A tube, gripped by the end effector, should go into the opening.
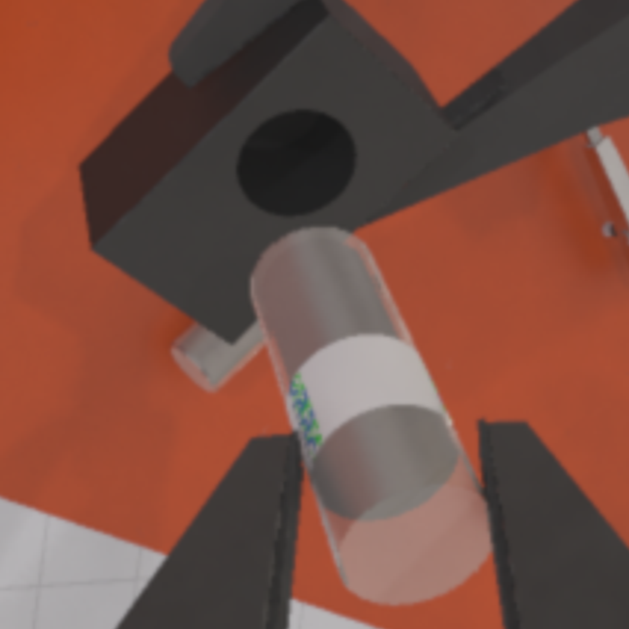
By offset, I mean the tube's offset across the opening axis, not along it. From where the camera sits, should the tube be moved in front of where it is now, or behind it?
behind
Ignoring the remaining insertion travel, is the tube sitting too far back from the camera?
No.
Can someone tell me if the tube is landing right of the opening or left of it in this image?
It's landing left of it.
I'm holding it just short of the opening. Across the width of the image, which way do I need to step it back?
To the right.
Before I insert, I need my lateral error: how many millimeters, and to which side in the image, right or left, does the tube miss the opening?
3.8 mm, left
